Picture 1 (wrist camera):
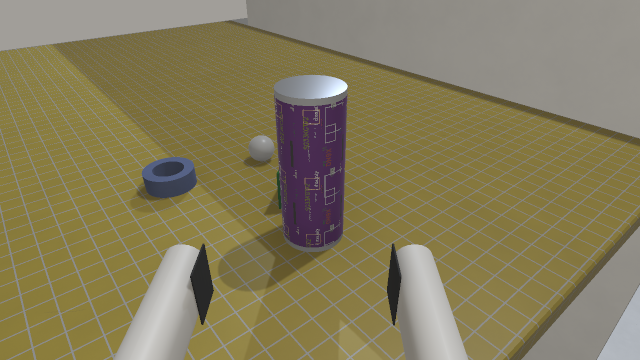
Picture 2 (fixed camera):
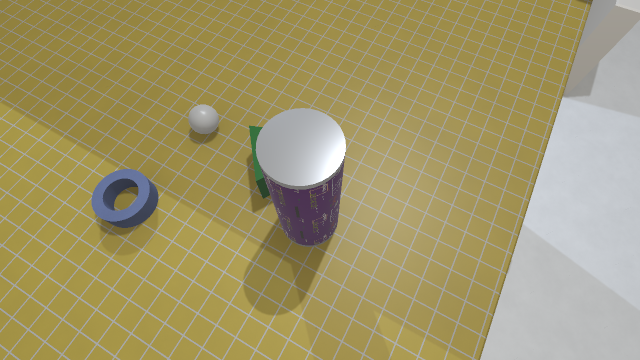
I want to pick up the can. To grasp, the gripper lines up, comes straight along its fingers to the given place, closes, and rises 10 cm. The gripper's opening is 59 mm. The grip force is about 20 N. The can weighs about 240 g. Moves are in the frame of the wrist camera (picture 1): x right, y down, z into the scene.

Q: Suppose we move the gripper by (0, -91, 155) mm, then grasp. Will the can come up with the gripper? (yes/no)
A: yes

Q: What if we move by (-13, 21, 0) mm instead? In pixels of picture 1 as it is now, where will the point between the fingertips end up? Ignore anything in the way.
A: (260, 330)

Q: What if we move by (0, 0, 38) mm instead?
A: (303, 248)

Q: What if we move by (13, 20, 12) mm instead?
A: (337, 315)

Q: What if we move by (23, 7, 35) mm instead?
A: (360, 265)
